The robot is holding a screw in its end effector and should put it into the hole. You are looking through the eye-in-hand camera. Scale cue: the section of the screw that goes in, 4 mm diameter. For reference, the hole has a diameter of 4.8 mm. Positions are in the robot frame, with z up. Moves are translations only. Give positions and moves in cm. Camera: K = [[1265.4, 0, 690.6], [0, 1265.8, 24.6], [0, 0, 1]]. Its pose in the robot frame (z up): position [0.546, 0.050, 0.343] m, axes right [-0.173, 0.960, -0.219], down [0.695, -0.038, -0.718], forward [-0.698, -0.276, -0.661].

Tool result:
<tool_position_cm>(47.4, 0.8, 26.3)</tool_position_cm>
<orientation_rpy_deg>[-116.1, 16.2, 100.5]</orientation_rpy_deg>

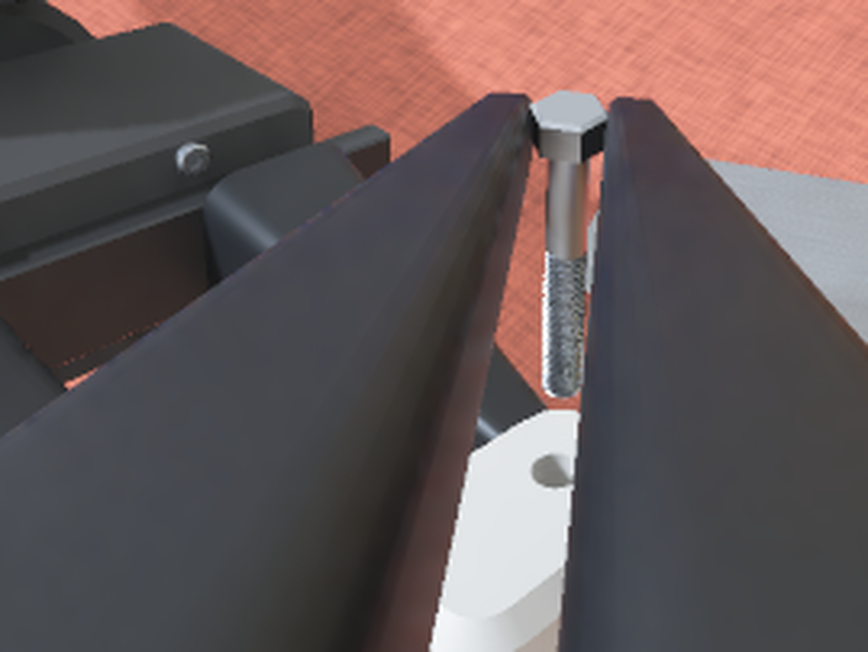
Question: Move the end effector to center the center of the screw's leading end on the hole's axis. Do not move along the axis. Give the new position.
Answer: (48.0, 1.0, 26.5)
